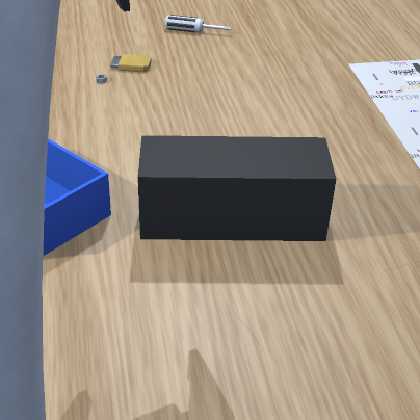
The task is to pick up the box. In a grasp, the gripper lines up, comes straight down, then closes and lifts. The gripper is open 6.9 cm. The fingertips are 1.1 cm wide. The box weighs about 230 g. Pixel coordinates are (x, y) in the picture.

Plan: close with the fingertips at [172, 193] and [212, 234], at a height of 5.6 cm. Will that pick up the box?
No
